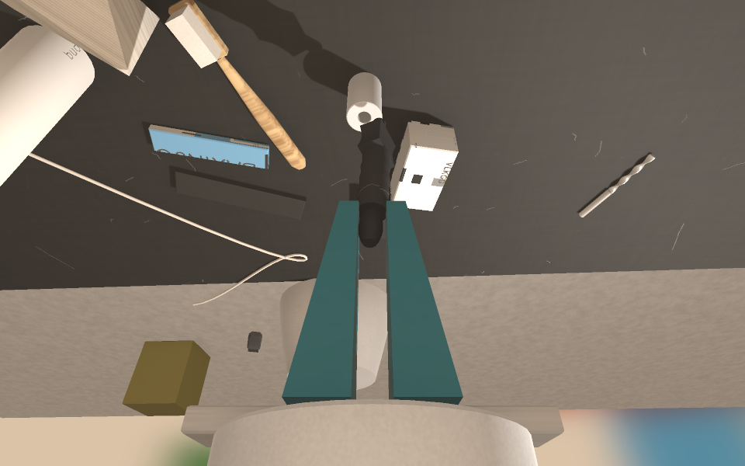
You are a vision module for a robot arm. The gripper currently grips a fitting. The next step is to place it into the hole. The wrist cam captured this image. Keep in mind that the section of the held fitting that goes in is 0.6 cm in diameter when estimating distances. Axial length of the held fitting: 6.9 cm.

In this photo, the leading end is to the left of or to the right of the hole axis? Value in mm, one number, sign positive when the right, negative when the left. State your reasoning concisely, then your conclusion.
Leading end at (379, 123), hole at (364, 117)
Gap along the axis ≈ 9.5 mm
Pushed straight in, it lands at (378, 110)
Its miss has a component of 14.8 px to the right
Scale that way ≈ 2.16 px/mm
Offset = 14.8 / 2.16 = 6.9 mm
=> 6.9

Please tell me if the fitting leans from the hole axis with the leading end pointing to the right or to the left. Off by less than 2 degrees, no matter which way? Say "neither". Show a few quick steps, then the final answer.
Leading end at (379, 123)
50 mm back along its center line: (372, 203)
If it were straight, that would be at (380, 207)
The difference has a component of 8.0 px to the left
At about 2.74 px/mm, that's 8.0 / 2.74 = 2.9 mm
Its tail end leans asin(2.9 / 50) = 3° that way, so its leading end points to the right
=> right

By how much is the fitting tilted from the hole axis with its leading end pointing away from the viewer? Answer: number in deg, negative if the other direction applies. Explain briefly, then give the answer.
If it were straight, the fitting would be seen about 36° from end-on
It's seen about 34° from end-on
Its tail end leans 36 - 34 = 2° toward the viewer, so its leading end points away from the viewer
=> 2

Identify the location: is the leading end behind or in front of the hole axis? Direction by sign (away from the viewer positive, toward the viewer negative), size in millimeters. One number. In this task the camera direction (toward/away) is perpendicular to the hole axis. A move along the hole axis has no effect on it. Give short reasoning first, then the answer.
Leading end at (379, 123), hole at (364, 117)
Gap along the axis ≈ 9.5 mm
Pushed straight in, it lands at (378, 110)
Its miss has a component of 7.3 px toward the viewer
Scale that way ≈ 1.84 px/mm
Offset = 7.3 / 1.84 = 4.0 mm
=> -4.0
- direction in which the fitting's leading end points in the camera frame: [0.06, -0.76, 0.65]
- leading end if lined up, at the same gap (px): (363, 130)
